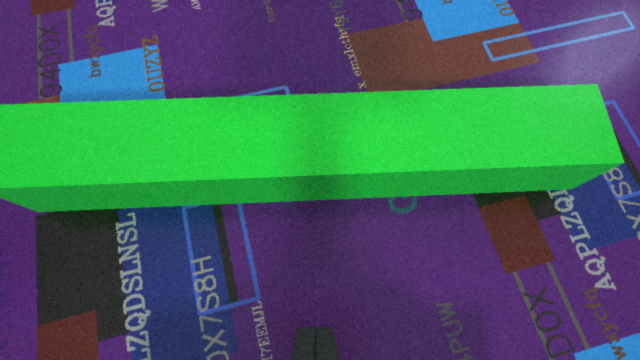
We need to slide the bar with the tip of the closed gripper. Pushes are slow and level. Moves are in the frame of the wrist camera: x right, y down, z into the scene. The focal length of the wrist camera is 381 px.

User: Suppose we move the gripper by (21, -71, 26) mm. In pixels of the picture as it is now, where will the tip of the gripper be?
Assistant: (373, 107)

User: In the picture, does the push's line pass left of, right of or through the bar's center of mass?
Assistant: Right of it

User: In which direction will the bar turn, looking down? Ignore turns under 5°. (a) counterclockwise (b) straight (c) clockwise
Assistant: a
